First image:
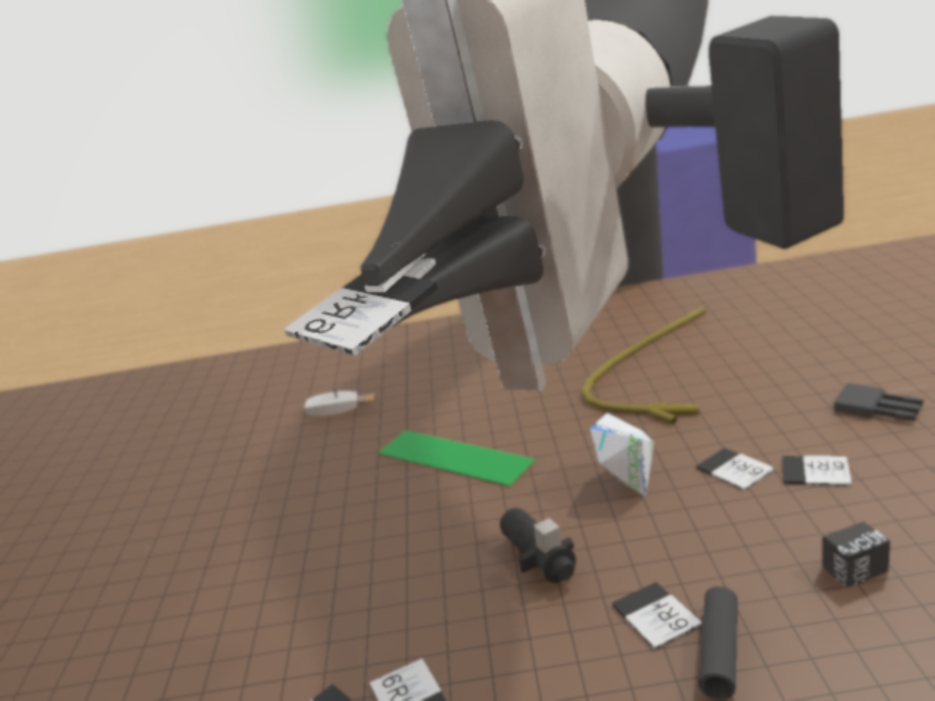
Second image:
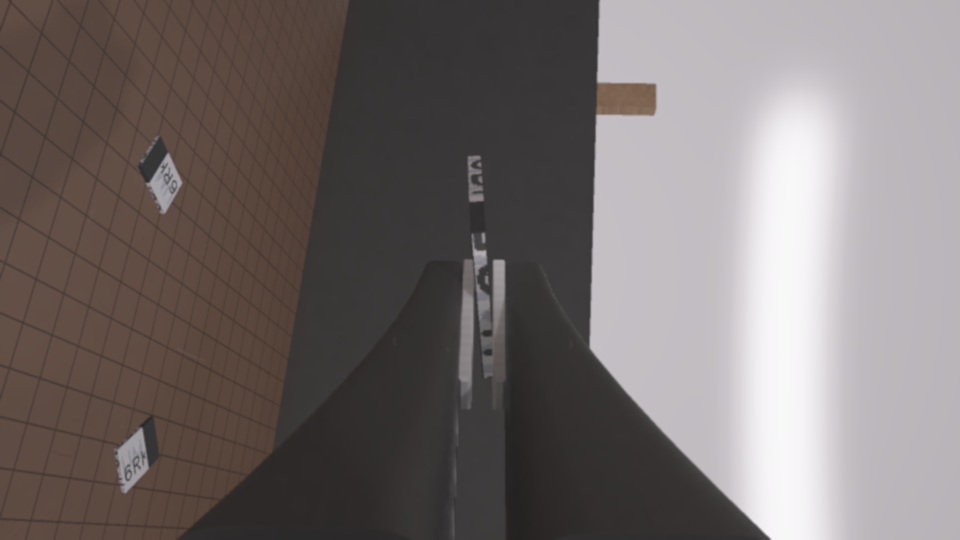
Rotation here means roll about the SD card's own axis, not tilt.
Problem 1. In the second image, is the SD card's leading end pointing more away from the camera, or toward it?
away
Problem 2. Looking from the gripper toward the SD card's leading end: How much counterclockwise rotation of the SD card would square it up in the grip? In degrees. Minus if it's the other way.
-5
